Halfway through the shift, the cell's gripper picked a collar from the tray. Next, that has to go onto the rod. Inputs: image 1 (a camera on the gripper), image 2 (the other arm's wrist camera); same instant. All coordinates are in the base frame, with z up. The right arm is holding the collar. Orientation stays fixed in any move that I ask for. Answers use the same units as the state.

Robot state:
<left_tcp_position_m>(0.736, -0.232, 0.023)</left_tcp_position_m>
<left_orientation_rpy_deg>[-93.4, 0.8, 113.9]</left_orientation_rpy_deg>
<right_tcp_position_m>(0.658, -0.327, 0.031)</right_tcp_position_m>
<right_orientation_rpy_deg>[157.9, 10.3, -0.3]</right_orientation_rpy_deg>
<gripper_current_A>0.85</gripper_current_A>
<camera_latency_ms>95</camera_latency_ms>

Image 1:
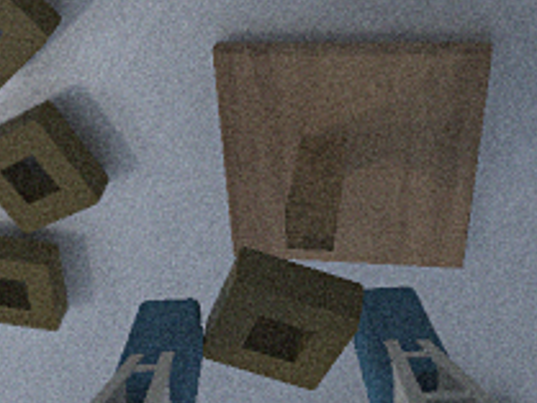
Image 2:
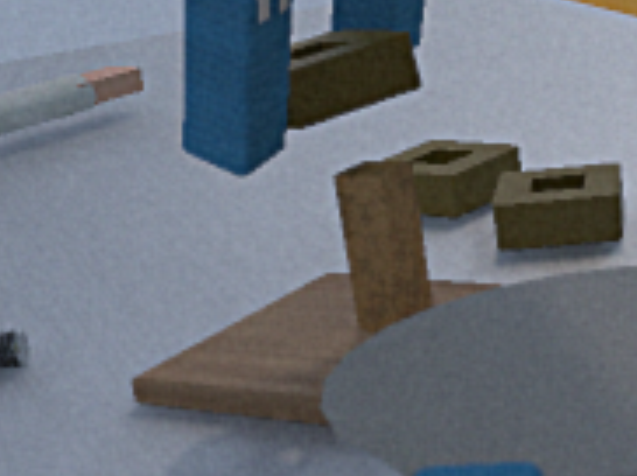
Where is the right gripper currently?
(0.658, -0.327, 0.031)

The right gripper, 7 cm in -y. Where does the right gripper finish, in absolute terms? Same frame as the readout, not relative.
(0.658, -0.397, 0.031)

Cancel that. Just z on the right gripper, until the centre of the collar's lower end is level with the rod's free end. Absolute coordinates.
(0.658, -0.327, 0.024)
